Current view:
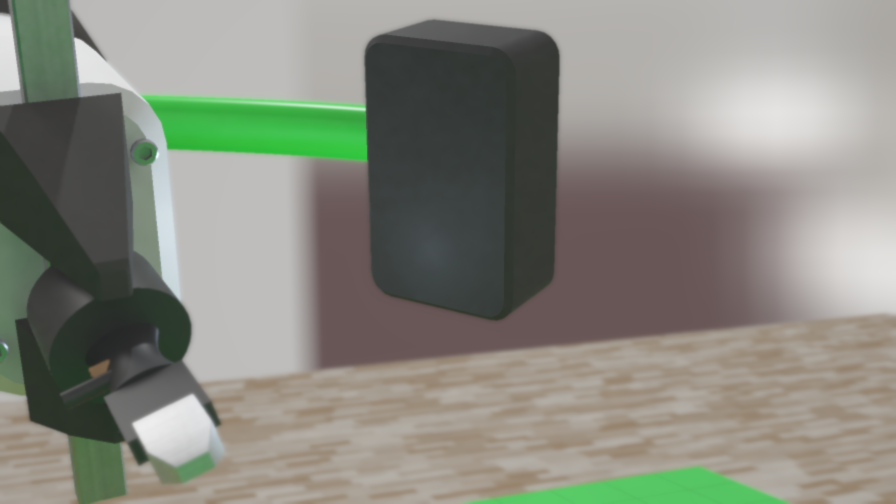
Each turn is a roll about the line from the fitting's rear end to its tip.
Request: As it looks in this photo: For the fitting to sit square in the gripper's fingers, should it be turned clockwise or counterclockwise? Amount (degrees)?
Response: 16 degrees clockwise
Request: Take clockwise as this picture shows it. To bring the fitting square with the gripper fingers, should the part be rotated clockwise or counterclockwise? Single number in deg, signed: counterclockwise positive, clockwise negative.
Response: -16
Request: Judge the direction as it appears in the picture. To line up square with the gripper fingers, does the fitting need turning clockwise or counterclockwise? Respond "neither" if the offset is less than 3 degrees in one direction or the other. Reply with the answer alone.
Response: clockwise
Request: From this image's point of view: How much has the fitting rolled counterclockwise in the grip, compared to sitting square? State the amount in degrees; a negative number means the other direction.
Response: 16
